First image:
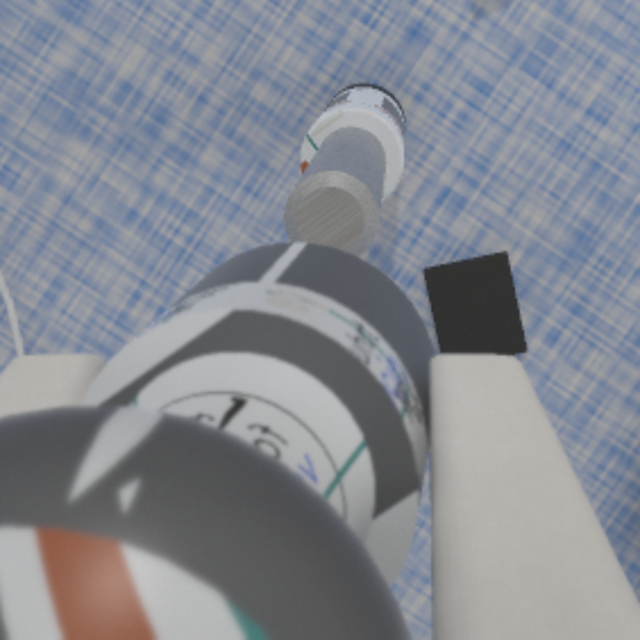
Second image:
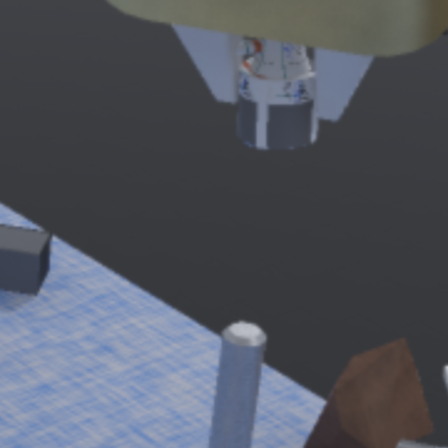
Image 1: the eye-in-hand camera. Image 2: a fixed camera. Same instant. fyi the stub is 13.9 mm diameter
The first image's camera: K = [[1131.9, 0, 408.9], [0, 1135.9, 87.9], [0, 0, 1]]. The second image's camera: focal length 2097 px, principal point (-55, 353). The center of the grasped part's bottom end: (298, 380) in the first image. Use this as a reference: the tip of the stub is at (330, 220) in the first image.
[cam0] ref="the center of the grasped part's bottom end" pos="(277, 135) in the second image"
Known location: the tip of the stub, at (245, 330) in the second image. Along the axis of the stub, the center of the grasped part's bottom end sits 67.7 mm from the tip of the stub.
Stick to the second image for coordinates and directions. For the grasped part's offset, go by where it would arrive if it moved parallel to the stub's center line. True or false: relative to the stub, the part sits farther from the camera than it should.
False

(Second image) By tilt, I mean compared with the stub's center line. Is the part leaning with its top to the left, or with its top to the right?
Top to the left

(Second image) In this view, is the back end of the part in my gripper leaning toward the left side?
Yes
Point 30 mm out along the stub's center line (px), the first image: (313, 269)
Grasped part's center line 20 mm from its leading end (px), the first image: (244, 477)
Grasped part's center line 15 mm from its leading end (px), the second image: (279, 88)
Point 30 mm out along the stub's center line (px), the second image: (256, 245)
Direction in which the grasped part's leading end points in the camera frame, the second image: [0.03, 0.89, 0.45]
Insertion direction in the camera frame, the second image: [-0.05, 0.87, 0.49]
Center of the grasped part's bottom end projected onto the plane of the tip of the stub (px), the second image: (250, 332)
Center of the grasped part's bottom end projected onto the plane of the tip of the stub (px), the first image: (343, 224)

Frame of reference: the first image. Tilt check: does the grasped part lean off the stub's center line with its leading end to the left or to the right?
Right
